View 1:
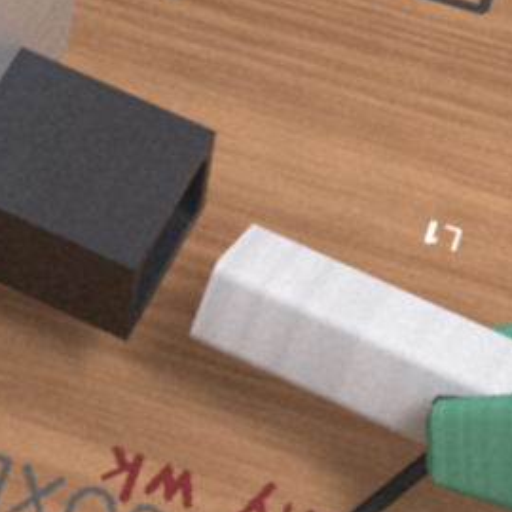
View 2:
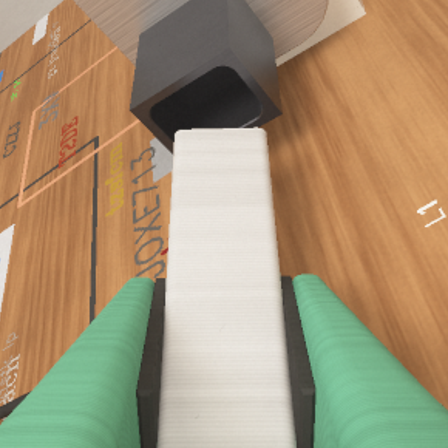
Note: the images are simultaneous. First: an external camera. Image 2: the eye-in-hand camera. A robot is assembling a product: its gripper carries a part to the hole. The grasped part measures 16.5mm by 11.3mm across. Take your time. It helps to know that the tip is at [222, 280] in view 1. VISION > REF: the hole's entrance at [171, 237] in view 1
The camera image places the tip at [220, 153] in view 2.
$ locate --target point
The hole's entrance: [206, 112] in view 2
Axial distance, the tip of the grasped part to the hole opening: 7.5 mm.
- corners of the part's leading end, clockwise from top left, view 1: [256, 220], [228, 295], [187, 341], [215, 263]
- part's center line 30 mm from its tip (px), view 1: [443, 380]
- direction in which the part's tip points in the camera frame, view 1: [-0.87, -0.41, 0.26]
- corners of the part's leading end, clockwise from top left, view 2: [173, 129], [266, 127], [264, 174], [177, 176]
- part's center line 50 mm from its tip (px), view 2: [225, 401]
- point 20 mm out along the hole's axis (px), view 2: [205, 185]
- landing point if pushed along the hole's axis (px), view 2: [220, 127]
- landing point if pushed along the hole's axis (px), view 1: [168, 255]
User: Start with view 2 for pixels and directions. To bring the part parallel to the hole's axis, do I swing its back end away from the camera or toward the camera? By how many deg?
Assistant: 0°
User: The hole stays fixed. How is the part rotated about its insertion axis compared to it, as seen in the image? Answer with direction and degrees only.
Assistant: clockwise 34 degrees
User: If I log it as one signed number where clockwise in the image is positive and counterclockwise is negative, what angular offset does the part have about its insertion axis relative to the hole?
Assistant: 34°
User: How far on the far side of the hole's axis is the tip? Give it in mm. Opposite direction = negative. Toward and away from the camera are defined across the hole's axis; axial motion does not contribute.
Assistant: 3.7
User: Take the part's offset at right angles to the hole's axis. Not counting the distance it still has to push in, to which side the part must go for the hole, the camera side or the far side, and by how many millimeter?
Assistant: To the camera side, 3.7 mm.
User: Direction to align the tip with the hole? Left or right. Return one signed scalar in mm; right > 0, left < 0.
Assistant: -2.7
